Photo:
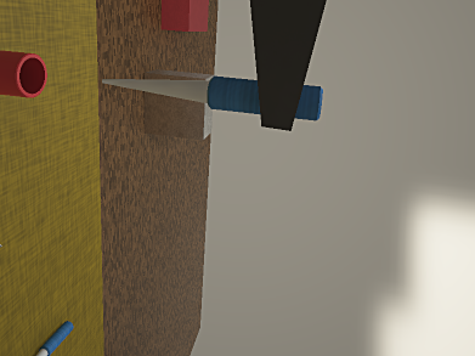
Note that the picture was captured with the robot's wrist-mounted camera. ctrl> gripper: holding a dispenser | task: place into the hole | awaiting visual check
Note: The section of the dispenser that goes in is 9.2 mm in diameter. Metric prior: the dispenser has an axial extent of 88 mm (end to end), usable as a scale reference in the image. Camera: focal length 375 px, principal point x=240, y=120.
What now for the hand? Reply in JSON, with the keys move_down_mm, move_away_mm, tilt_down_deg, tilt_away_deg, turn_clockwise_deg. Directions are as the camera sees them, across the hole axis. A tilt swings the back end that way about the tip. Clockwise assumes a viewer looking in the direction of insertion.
{"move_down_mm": 1.0, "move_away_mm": 0.0, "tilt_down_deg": 0, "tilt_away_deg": 0, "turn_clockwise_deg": 0}
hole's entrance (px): x=32, y=75
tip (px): x=103, y=80
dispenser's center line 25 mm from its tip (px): x=161, y=87
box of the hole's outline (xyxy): [19, 57, 45, 93]
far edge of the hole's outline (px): x=45, y=77
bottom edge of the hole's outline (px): x=31, y=93
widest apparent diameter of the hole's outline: 36 px
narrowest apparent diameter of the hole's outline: 26 px
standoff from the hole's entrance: 32.0 mm
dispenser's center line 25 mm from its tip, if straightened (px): x=161, y=86
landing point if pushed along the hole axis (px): x=33, y=73
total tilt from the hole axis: 0°
